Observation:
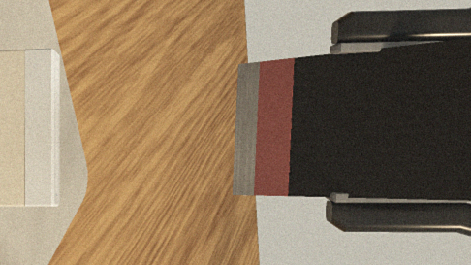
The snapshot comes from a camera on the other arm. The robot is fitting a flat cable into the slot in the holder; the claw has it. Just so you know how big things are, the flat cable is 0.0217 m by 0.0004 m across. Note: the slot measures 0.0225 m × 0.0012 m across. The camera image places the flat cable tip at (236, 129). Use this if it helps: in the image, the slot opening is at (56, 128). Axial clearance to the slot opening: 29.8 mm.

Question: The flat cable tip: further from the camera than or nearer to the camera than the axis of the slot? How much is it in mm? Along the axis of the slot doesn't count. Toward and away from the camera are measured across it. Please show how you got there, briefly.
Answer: Tip at (236, 129), slot at (56, 128)
Gap along the axis ≈ 29.8 mm
Pushed straight in, it lands at (58, 133)
Its miss has a component of 1.9 px further from the camera
Scale that way ≈ 1.06 px/mm
Offset = 1.9 / 1.06 = 1.8 mm
=> 1.8 mm further
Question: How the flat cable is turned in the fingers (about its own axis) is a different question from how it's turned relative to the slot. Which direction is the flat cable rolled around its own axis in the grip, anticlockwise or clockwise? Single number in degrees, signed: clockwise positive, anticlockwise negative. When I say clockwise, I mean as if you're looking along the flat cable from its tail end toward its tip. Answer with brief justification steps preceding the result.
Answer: Across its tip, its midline runs from (233, 192) to (238, 67)
Square in the fingers, that would run from (237, 191) to (234, 66)
So it's rolled about 7° clockwise
=> 7
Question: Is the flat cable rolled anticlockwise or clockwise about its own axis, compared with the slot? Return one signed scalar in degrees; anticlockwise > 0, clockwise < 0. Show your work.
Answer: Across its tip, its midline runs from (233, 192) to (238, 67)
Matched to the slot, that would run from (234, 192) to (237, 67)
So it's rolled about 2° clockwise
=> -2
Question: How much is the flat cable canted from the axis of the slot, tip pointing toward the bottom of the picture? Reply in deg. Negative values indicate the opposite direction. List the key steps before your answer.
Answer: Tip at (236, 129)
30 mm back along its center line: (424, 121)
If it were straight, that would be at (434, 125)
The difference has a component of 4.6 px toward the top of the picture
At about 6.81 px/mm, that's 4.6 / 6.81 = 0.7 mm
Its tail end leans asin(0.7 / 30) = 1° that way, so its tip points toward the bottom of the picture
=> 1
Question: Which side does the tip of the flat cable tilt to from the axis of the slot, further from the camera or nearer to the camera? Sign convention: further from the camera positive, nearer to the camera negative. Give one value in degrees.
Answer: 35
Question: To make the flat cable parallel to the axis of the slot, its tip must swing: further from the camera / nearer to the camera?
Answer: Nearer
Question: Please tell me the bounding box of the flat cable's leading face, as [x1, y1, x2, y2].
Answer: [232, 67, 239, 192]
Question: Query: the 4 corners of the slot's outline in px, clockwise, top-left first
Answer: (56, 62), (57, 63), (57, 193), (56, 193)
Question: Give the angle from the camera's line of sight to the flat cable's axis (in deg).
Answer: 57
